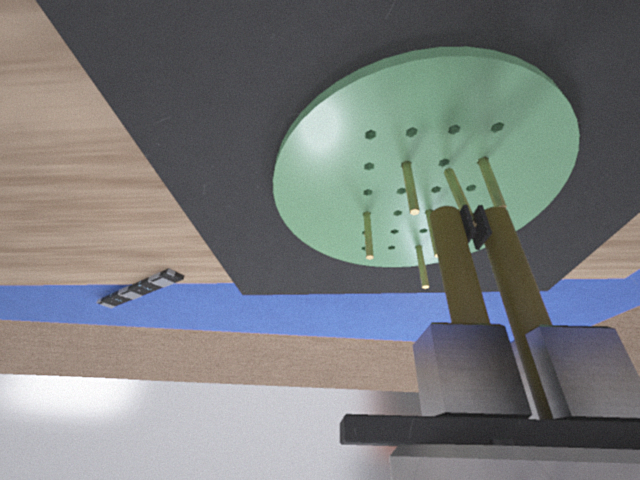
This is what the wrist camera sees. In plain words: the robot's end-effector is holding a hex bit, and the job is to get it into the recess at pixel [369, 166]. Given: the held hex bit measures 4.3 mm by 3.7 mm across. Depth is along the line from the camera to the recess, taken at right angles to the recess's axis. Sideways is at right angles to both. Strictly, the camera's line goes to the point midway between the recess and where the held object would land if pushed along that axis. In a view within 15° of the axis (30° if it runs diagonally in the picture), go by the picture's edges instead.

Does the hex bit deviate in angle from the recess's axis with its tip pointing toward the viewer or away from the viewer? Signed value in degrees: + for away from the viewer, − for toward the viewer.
2.3

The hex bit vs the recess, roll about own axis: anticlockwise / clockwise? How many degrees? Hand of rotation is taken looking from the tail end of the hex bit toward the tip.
Can't tell exactly from this view: probably between 12.0° clockwise and 23.0° anticlockwise. I'd look again from closer, or from another side.

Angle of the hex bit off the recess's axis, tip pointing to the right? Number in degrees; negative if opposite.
-4.8

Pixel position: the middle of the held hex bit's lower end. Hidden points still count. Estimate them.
(448, 170)

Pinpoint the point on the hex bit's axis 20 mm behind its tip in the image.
(461, 202)

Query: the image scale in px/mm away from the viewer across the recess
1.6

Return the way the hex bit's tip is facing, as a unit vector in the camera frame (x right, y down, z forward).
[-0.04, -0.79, 0.61]

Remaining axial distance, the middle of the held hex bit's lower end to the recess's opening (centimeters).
0.23 cm

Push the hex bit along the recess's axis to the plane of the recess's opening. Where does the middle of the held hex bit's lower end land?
(447, 167)

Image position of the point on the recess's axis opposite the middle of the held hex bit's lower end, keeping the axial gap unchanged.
(369, 170)
